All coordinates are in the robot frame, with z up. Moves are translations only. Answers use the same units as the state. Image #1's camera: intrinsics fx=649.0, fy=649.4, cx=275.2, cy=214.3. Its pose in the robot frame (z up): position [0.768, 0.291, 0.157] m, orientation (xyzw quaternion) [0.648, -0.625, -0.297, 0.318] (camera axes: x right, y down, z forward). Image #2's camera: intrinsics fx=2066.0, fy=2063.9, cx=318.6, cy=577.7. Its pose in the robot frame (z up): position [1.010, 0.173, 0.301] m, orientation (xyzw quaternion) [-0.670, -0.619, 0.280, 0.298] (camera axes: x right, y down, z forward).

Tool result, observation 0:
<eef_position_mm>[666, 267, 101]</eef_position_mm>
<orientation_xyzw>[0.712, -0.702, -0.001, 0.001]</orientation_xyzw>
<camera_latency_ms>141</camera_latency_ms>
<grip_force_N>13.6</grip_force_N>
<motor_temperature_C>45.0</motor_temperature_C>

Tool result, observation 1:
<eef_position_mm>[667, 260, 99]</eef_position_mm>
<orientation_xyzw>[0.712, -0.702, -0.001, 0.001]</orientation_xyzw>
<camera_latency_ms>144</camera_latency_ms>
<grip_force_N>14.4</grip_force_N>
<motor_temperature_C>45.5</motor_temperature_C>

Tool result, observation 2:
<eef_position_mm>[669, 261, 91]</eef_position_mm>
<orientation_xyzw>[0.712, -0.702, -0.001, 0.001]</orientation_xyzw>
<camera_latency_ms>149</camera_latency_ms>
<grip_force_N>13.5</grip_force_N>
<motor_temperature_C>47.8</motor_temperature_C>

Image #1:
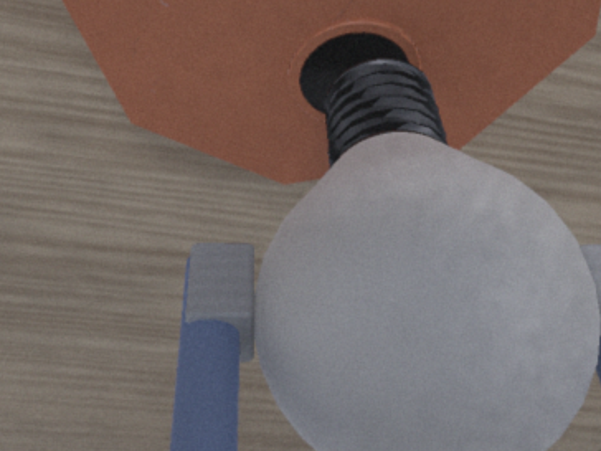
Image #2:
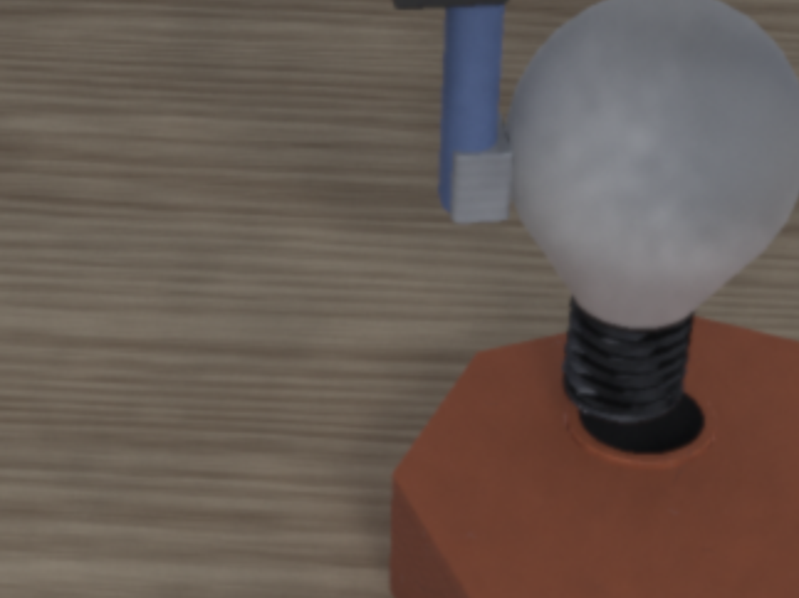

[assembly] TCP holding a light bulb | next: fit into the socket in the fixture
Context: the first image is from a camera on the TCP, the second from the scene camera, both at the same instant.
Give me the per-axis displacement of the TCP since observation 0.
[3, -6, -10]
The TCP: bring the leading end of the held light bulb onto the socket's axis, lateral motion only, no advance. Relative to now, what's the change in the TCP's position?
[0, 5, 0]
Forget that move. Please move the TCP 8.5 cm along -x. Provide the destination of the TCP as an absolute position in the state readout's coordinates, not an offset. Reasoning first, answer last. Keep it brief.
Now at [669, 261, 91]
Move by [-85, 0, 0]
x: 669 - 85 = 584
y: 261 + 0 = 261
z: 91 + 0 = 91
So: [584, 261, 91]
